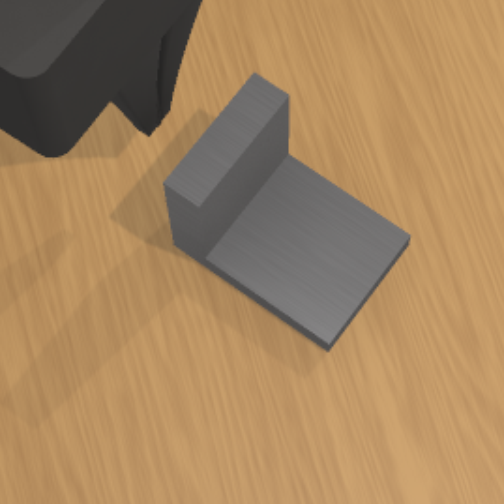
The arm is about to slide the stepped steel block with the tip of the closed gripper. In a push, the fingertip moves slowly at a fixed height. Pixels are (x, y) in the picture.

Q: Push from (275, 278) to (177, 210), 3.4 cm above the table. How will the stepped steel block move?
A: It slides, and turns clockwise by about 25° (seen from above).
